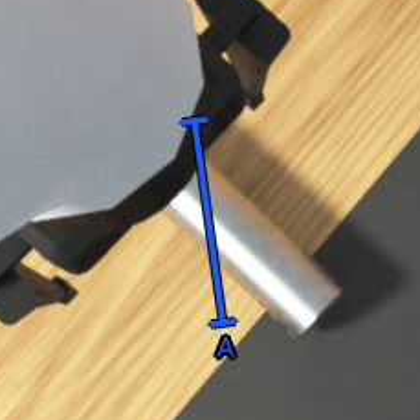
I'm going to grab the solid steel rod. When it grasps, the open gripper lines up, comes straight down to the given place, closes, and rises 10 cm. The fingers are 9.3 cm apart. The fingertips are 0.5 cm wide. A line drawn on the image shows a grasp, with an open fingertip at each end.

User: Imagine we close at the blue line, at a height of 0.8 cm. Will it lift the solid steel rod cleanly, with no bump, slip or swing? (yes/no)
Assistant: no
